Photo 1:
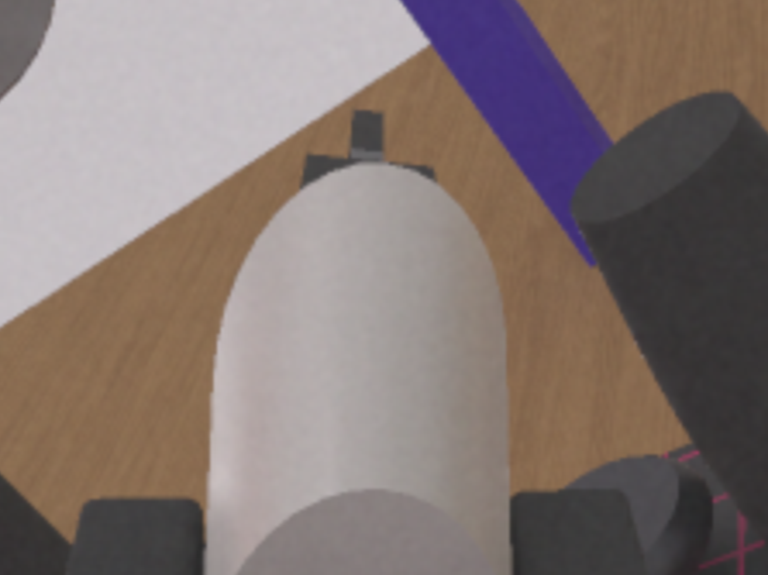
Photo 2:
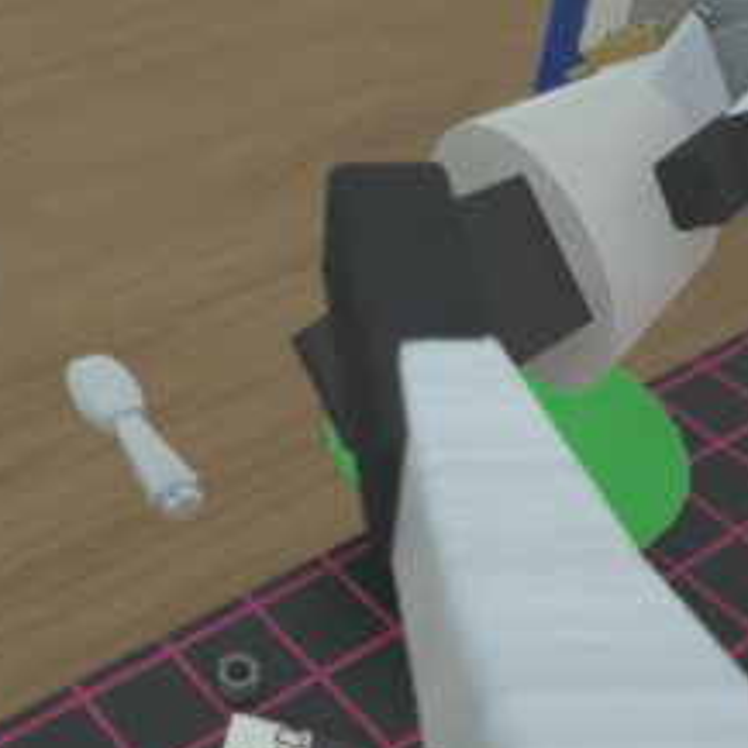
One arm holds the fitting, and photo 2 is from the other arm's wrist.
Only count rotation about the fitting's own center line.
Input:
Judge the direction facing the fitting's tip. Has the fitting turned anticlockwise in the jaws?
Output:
yes
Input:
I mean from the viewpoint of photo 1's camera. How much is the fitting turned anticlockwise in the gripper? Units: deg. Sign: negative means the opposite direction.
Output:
-7
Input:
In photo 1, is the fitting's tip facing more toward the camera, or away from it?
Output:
away
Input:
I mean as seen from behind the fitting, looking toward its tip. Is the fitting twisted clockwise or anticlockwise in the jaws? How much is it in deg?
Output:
clockwise, 7°
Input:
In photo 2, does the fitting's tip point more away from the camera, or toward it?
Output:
toward
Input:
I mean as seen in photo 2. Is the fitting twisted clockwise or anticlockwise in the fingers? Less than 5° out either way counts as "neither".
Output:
anticlockwise
